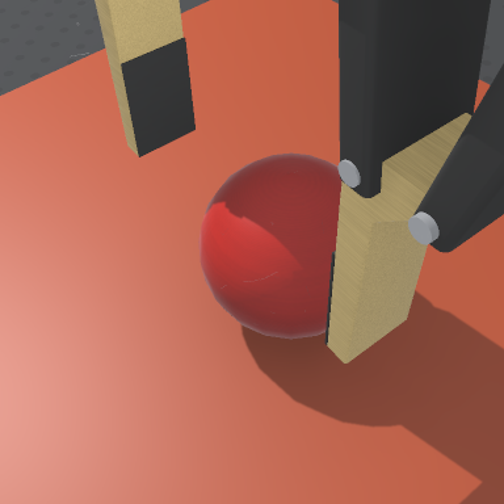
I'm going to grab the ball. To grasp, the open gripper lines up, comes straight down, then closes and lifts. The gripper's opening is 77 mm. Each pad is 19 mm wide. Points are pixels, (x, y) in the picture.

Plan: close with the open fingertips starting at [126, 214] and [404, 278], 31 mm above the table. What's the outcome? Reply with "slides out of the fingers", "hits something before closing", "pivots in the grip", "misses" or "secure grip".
secure grip
